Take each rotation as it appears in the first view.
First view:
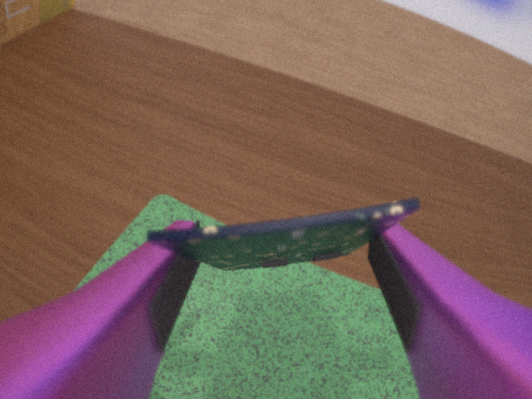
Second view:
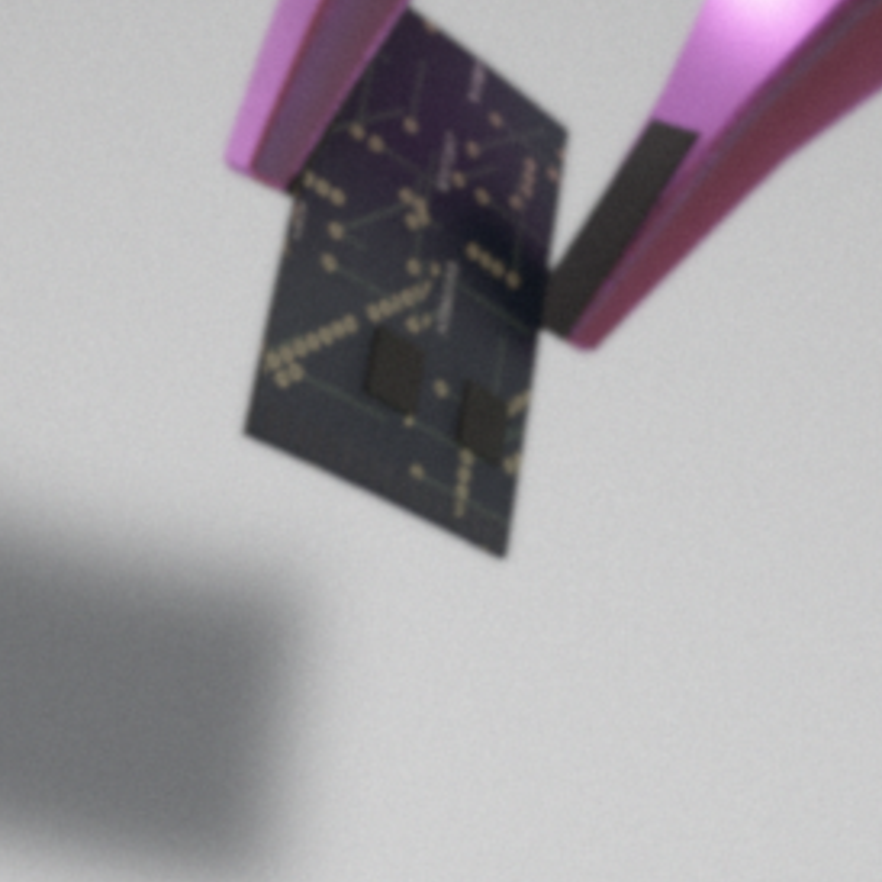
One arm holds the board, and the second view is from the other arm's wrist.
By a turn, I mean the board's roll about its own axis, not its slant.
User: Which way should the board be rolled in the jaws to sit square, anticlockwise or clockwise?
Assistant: clockwise
